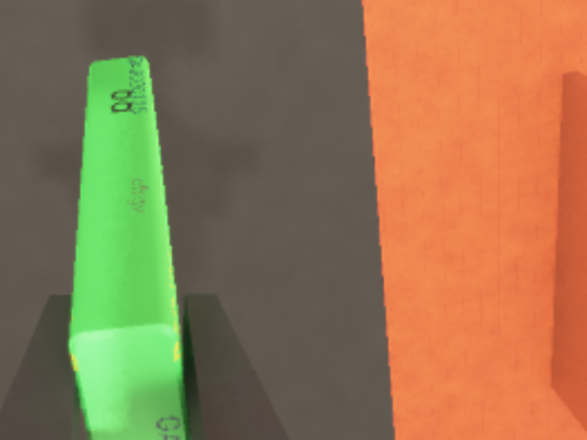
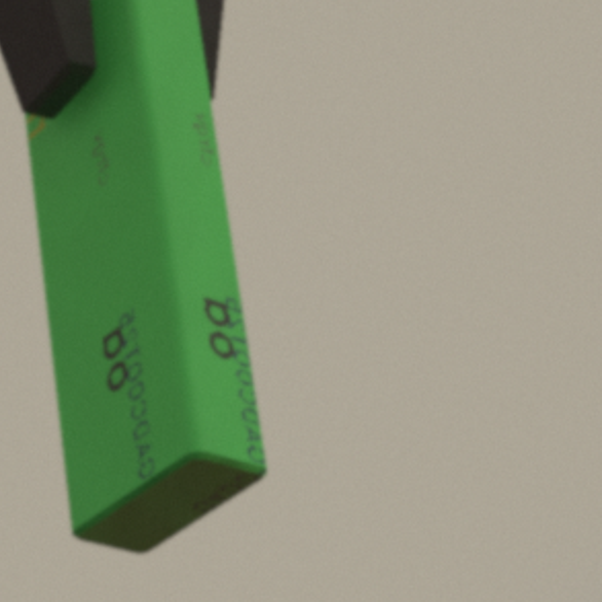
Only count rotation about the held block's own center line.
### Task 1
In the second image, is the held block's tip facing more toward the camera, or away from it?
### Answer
Toward

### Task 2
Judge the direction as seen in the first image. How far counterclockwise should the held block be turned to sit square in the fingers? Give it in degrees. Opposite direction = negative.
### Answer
-8
